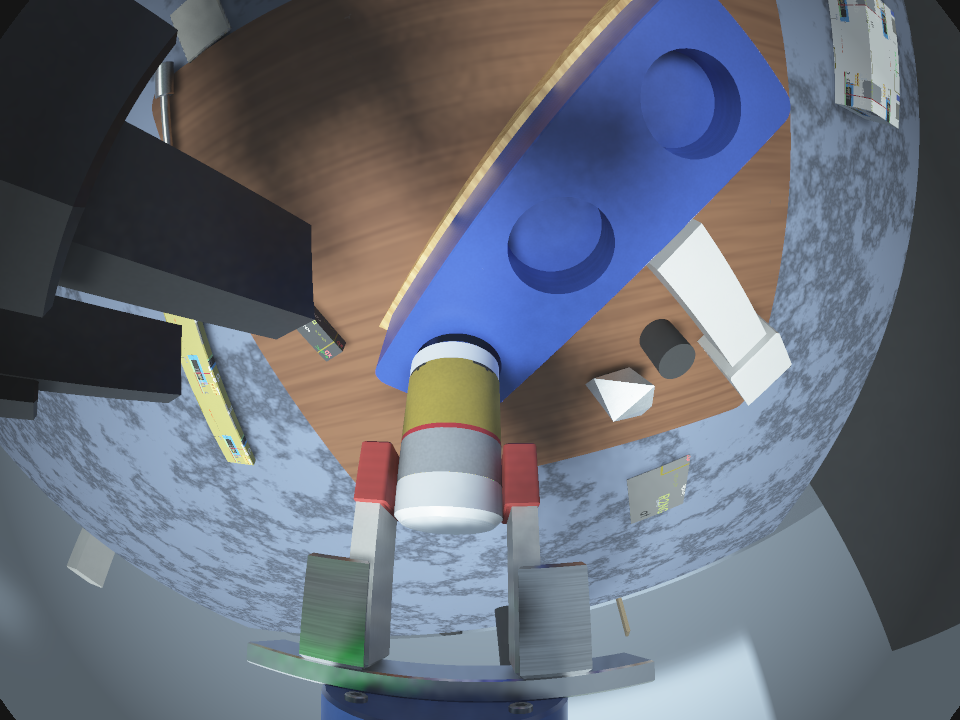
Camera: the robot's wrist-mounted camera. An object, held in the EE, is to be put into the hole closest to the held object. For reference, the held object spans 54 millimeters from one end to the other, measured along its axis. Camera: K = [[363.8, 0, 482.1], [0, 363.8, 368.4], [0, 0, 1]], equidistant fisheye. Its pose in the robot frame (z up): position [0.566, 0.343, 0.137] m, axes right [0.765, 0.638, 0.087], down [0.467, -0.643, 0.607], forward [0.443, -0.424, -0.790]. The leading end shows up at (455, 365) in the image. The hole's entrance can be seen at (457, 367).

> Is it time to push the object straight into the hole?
No. Tilt the object's back end 8.9 degrees to the near side, pivoting on its leading end. Shift the object 1 mm right and 3 mm to the far side. Then push it straight in.
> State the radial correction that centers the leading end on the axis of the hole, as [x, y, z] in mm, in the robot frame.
[2.4, -1.8, -0.3]
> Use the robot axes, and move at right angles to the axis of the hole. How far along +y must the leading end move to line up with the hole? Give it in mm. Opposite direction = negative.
-2
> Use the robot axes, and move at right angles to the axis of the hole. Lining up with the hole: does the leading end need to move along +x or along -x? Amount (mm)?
2 mm +x
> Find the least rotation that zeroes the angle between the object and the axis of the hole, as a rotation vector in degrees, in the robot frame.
[-7, -6, -1]
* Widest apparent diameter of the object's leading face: 75 px
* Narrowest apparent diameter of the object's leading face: 45 px
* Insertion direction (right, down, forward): [0.00, -0.71, 0.71]
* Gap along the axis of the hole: 2 mm
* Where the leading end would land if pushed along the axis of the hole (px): (455, 361)
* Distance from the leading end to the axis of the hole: 3 mm
